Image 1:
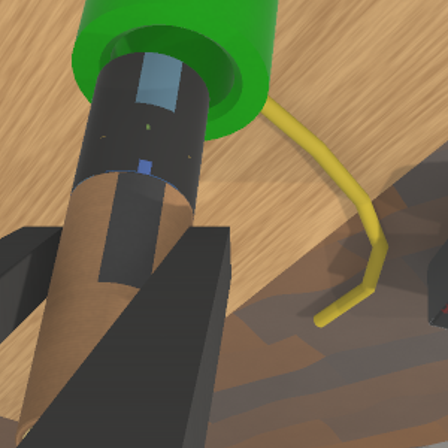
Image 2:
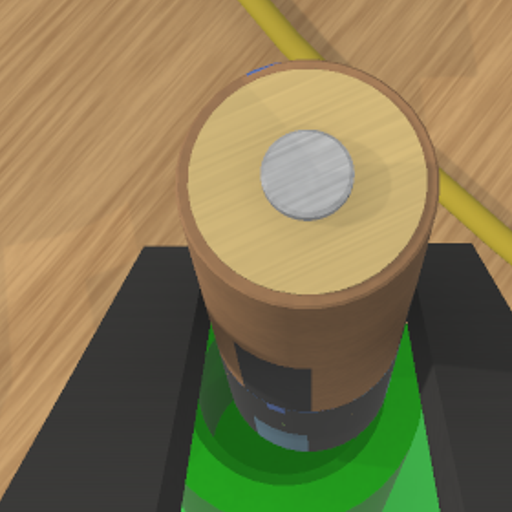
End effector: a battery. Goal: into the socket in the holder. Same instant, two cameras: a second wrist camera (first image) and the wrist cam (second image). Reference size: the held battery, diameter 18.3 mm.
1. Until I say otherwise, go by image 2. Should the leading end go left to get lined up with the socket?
Yes
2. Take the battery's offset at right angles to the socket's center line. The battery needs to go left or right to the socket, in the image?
Left
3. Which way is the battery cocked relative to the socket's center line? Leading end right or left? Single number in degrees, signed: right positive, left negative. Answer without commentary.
1.3
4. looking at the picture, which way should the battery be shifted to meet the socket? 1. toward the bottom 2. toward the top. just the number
1
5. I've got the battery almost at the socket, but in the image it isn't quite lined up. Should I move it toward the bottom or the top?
bottom
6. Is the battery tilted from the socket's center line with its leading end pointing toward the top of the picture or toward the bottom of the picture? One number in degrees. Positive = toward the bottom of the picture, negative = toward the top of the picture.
-3.1
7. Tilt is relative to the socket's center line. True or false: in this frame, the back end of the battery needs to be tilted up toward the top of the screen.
True
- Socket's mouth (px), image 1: (171, 77)
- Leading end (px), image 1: (153, 93)
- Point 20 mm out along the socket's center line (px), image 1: (154, 172)
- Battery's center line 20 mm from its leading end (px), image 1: (136, 184)
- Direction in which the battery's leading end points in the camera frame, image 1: [0.00, -0.79, 0.62]
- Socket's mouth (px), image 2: (285, 383)
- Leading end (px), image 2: (309, 370)
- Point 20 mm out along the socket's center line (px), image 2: (286, 334)
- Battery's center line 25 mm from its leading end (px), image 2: (308, 318)
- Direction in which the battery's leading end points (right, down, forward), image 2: [0.00, 0.36, 0.93]
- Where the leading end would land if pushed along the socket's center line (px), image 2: (308, 377)
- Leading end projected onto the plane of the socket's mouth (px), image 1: (155, 80)
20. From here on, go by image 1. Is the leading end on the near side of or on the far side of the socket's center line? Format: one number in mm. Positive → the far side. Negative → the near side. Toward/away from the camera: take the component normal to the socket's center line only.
1.4
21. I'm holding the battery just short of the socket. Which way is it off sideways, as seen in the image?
Left.
